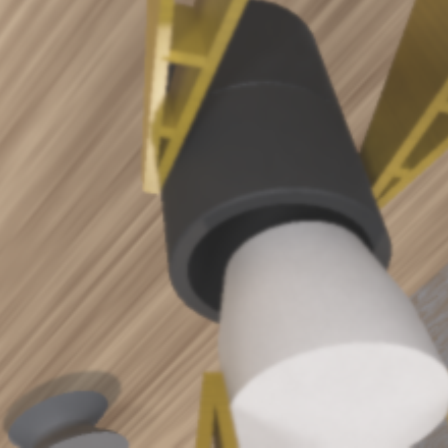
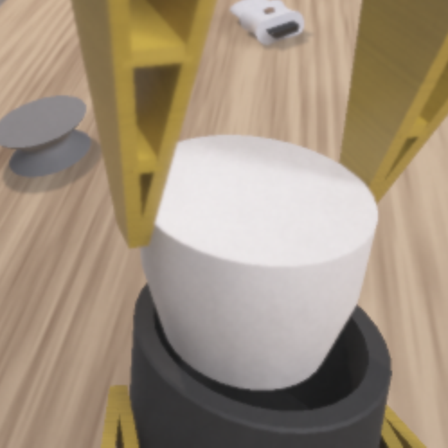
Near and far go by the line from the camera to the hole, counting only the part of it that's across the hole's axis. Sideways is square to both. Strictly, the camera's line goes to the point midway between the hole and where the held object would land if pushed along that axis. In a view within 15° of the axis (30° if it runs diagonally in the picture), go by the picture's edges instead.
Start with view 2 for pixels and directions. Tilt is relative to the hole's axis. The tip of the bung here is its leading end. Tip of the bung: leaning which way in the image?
Right
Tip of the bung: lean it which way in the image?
Left
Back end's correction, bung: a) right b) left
a
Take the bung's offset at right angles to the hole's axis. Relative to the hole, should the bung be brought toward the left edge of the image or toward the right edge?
It should be brought toward the right edge.
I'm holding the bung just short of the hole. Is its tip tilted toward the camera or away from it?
Away from the camera.
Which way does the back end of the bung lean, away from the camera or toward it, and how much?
Toward the camera, 2 degrees.
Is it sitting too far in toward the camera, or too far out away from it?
Too far in toward the camera
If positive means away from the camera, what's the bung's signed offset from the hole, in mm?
-1.5 mm
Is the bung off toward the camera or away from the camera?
toward the camera
